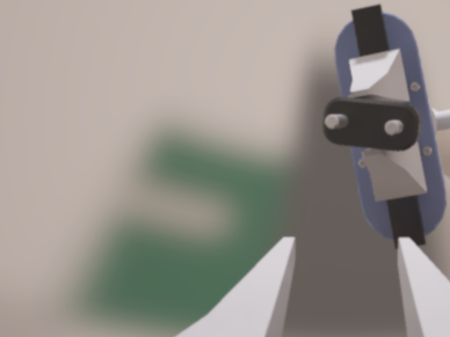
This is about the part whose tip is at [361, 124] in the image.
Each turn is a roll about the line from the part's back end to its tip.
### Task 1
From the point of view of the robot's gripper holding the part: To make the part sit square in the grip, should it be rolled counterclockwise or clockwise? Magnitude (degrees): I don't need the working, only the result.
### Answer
16.6° clockwise
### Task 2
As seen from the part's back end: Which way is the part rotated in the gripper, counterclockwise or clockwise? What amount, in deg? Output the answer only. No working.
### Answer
16.6° counterclockwise
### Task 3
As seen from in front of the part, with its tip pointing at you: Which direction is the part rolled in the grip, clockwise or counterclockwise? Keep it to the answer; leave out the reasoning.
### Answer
Clockwise
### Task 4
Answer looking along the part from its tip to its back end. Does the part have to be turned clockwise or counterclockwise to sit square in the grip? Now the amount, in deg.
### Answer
16.6° counterclockwise
